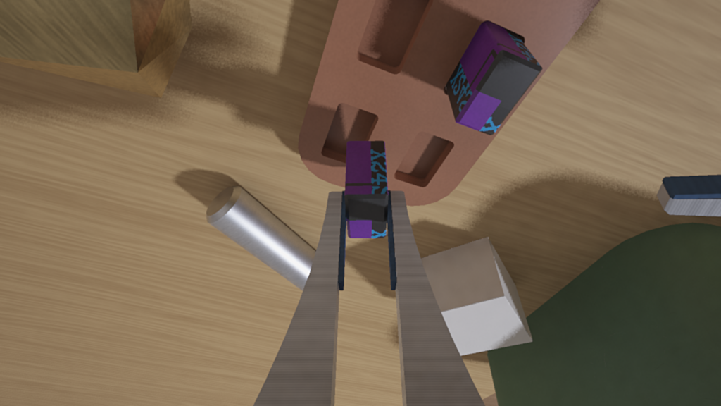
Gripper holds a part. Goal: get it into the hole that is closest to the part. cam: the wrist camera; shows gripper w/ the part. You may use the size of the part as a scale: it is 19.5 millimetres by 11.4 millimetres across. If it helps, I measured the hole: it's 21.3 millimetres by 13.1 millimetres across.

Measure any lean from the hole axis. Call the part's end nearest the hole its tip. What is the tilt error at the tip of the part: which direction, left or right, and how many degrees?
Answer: Left, 2°

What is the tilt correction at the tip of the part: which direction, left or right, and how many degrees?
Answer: Right, 2°

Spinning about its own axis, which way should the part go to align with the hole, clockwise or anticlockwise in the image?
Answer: It should go clockwise.

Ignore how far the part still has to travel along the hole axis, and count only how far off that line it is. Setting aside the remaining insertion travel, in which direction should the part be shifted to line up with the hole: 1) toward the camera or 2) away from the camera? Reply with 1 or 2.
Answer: 1

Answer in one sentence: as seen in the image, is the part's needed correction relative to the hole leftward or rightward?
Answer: Its needed correction is leftward.

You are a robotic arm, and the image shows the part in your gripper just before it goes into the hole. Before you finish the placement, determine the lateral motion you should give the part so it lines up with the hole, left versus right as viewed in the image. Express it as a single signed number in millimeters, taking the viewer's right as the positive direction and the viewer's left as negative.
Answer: -6.3 mm

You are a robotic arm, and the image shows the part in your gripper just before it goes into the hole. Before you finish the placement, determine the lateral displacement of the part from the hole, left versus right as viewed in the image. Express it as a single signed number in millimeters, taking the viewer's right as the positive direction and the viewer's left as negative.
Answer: +6.3 mm

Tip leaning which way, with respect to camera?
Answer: Toward the camera.
